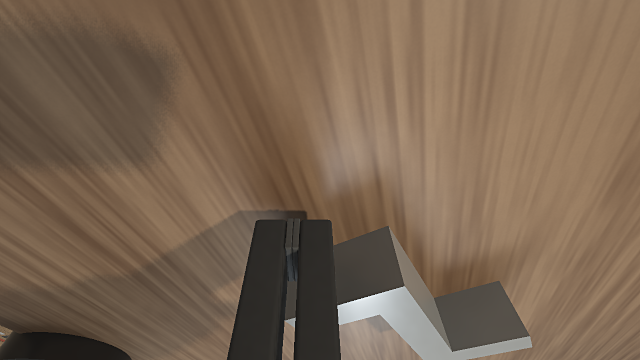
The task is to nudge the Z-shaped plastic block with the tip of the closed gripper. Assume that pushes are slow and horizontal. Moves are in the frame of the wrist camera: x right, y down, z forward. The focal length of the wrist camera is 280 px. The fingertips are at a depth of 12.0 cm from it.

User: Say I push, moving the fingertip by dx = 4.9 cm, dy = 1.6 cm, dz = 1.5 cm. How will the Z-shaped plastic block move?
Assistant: It slides, and turns clockwise by about 15° (seen from above).

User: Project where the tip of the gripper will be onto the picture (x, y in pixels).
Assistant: [400, 263]

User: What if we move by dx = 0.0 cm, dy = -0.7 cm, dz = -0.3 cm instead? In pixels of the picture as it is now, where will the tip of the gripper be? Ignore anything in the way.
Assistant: [294, 219]

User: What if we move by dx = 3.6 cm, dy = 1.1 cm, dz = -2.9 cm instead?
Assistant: [396, 287]

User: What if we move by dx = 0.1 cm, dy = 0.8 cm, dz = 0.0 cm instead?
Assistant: [296, 254]

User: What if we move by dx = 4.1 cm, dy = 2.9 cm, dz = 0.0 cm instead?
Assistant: [389, 302]

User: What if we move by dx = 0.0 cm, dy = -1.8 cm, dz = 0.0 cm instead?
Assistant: [294, 194]
